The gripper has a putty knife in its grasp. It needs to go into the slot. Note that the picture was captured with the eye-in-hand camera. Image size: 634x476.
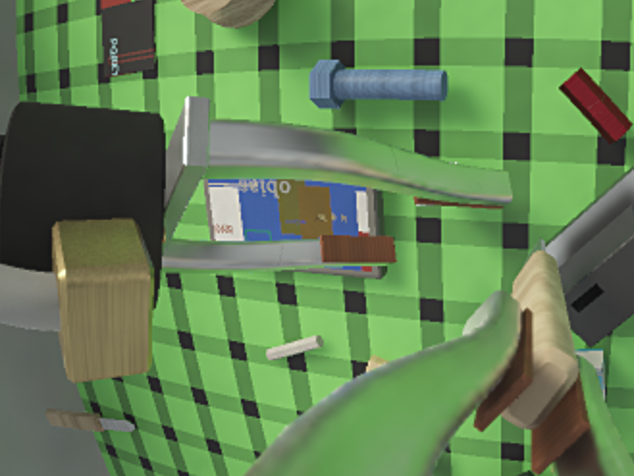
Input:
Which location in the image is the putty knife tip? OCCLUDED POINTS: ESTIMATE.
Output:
(534, 247)
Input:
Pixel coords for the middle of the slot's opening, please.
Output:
(587, 298)
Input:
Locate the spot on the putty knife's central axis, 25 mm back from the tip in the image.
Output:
(534, 260)
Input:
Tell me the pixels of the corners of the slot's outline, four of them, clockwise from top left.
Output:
(570, 304), (596, 283), (604, 291), (578, 312)
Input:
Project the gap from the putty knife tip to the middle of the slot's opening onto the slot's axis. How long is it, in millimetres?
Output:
2.1 mm
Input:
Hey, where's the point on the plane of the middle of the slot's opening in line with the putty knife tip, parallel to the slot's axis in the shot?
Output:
(535, 245)
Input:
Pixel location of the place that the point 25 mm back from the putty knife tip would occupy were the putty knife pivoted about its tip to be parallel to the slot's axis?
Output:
(525, 270)
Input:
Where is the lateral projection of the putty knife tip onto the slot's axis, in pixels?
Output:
(587, 300)
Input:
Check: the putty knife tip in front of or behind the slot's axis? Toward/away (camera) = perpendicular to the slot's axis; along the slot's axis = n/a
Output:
in front
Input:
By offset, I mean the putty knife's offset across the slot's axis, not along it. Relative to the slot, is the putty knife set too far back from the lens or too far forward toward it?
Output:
Too far forward toward the lens, 16.8 mm.
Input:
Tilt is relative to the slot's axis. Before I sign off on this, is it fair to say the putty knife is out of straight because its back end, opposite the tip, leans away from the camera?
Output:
No
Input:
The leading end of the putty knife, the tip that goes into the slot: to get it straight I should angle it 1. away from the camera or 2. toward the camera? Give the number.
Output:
2
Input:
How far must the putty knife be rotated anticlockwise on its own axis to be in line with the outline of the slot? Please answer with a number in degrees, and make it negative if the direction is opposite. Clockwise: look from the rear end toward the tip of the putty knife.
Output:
-12
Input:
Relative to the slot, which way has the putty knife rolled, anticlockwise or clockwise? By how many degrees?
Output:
12 degrees anticlockwise
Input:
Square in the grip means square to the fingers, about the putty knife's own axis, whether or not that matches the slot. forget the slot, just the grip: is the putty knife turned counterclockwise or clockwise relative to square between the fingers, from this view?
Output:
counterclockwise
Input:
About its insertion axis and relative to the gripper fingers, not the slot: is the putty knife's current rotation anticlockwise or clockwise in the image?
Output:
anticlockwise
